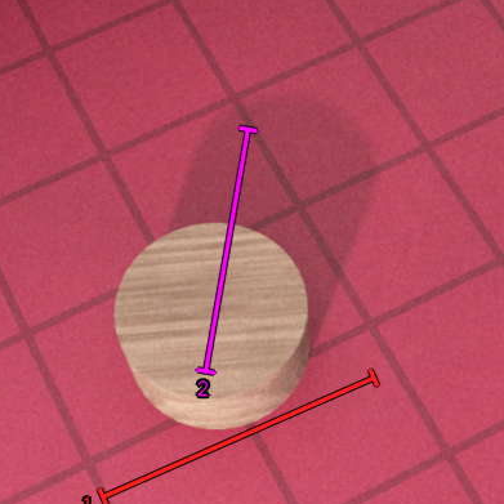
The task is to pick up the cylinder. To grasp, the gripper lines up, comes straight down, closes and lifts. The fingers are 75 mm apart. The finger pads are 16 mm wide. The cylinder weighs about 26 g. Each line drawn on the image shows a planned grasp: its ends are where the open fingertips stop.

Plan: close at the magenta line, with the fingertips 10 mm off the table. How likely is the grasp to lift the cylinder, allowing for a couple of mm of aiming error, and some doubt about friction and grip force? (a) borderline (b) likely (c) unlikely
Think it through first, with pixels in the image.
Open fingertips: (205, 371) and (248, 129)
Way in: a finger hits the cylinder at (227, 372).
Answer: c
